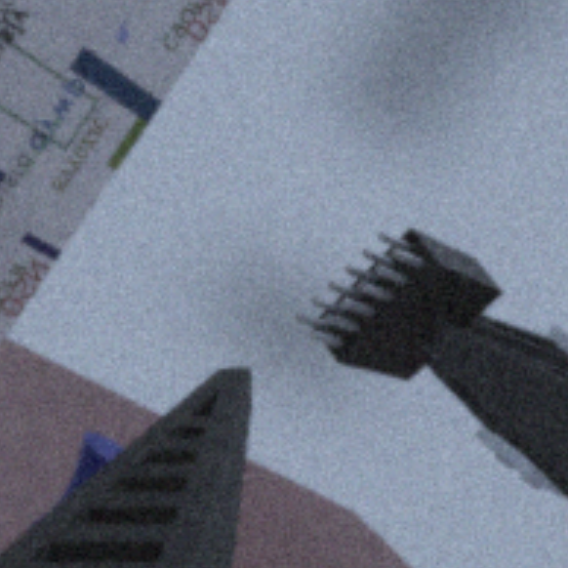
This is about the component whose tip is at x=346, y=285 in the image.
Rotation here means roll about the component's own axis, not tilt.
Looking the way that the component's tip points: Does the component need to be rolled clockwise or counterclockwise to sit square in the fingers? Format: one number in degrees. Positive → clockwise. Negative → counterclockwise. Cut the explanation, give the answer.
17
